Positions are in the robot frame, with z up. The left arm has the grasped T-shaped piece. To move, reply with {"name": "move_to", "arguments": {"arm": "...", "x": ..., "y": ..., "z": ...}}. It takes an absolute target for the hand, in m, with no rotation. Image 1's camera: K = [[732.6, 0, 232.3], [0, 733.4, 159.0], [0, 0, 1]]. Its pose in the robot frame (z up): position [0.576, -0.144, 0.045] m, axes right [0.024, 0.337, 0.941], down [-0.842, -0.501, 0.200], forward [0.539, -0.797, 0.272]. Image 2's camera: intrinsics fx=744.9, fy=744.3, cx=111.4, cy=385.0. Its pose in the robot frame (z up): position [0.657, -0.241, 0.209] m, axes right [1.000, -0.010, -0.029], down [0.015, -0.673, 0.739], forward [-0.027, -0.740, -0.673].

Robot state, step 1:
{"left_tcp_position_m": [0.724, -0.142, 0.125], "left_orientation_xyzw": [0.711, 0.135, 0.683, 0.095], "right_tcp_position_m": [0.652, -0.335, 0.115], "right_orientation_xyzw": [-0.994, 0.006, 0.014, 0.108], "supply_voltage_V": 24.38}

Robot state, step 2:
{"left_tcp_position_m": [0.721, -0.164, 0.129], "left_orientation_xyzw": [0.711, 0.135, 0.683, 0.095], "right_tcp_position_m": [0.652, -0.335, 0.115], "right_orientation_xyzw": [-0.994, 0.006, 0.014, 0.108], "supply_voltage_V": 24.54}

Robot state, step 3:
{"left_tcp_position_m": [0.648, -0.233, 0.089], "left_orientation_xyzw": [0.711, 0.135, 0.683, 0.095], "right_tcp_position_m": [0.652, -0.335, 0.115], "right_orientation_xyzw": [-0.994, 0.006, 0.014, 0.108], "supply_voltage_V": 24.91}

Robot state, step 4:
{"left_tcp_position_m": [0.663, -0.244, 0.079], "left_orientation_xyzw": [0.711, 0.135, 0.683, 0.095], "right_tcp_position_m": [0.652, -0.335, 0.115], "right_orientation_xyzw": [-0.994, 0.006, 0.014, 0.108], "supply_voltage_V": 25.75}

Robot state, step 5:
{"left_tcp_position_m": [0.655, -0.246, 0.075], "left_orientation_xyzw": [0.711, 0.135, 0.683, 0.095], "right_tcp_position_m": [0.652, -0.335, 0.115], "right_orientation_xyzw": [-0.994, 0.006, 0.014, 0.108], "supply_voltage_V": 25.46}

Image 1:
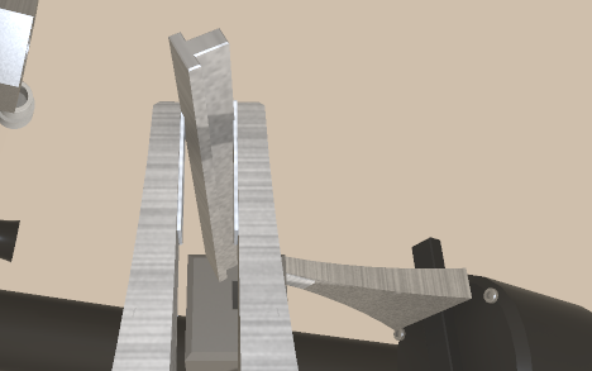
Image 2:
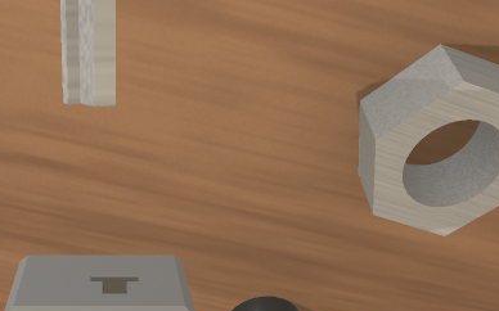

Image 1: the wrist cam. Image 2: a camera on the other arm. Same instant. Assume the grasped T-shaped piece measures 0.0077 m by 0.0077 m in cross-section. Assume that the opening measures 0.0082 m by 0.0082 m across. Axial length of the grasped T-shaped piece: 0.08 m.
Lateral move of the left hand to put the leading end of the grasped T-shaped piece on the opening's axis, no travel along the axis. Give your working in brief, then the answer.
Now at [0.655, -0.246, 0.075]
Move by [0.003, 0.002, 0.006]
x: 0.655 + 0.003 = 0.658
y: -0.246 + 0.002 = -0.244
z: 0.075 + 0.006 = 0.081
Final answer: {"name": "move_to", "arguments": {"arm": "left", "x": 0.658, "y": -0.244, "z": 0.081}}
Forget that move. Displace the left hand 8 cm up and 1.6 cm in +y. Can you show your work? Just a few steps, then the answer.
Now at [0.655, -0.246, 0.075]
Move by [0.000, 0.016, 0.080]
x: 0.655 + 0.000 = 0.655
y: -0.246 + 0.016 = -0.230
z: 0.075 + 0.080 = 0.155
Final answer: {"name": "move_to", "arguments": {"arm": "left", "x": 0.655, "y": -0.230, "z": 0.155}}
